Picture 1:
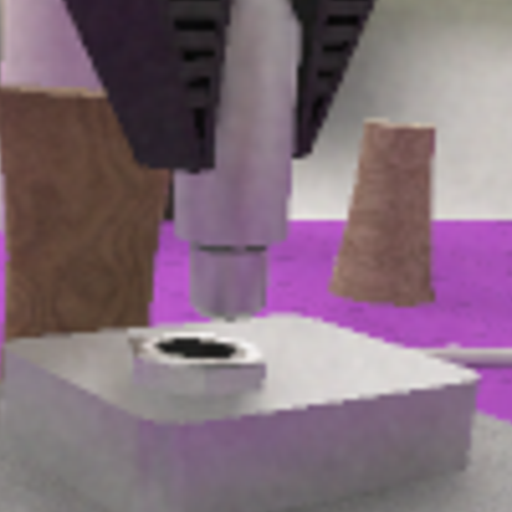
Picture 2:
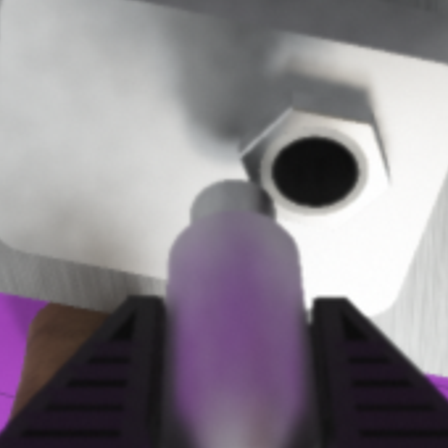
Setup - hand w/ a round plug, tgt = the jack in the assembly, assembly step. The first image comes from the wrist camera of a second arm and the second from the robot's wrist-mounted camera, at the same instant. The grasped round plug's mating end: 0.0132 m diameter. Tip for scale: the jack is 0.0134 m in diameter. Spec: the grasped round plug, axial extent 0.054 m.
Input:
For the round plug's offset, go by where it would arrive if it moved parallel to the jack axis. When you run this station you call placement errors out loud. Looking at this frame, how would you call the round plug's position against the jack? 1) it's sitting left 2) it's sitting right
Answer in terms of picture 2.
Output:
1
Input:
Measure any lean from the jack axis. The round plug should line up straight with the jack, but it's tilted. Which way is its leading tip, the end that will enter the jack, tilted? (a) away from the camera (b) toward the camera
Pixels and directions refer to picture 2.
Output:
a
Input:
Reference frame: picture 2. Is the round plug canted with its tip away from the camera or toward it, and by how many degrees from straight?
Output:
Tip away from the camera, 1.6°
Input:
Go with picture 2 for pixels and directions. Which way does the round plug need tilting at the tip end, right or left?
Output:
Right
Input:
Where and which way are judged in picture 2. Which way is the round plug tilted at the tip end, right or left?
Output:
Left
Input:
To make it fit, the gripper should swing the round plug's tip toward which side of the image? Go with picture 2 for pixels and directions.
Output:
Right
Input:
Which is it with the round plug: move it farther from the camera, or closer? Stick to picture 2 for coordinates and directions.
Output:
Move it closer to the camera, 4.9 mm.
